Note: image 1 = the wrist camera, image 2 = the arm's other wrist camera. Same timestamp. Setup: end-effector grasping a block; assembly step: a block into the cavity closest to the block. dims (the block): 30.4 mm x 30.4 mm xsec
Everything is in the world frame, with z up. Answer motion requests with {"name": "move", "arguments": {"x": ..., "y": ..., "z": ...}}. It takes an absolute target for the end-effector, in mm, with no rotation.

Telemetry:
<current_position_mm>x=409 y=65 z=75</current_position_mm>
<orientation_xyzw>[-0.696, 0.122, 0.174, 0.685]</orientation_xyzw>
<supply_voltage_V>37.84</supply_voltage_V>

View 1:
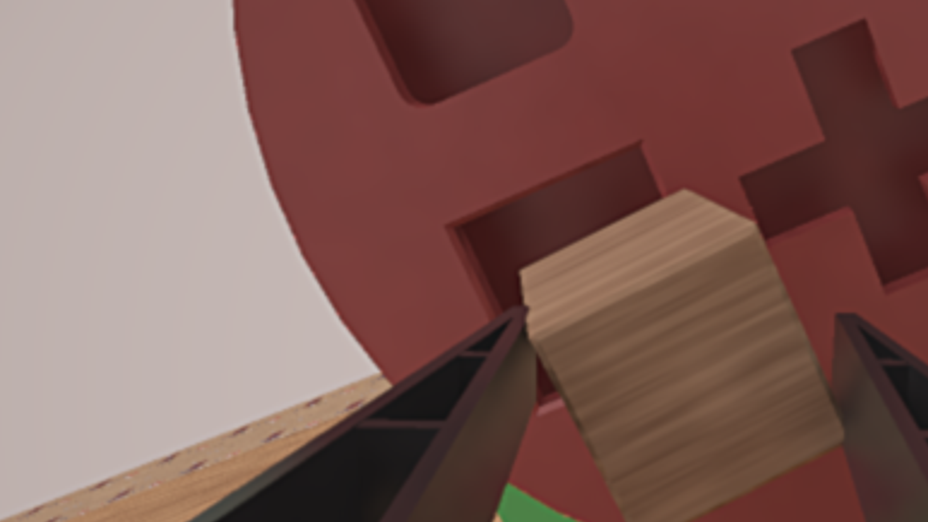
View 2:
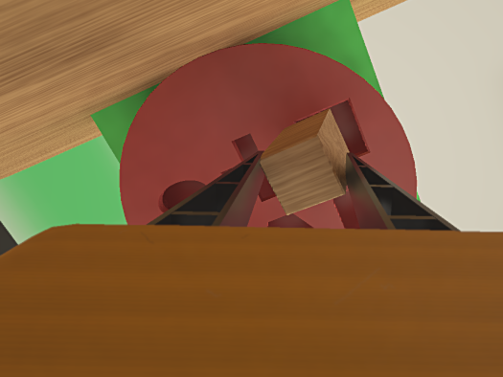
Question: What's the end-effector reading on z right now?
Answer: 75
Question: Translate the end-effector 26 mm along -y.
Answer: {"name": "move", "arguments": {"x": 409, "y": 39, "z": 75}}
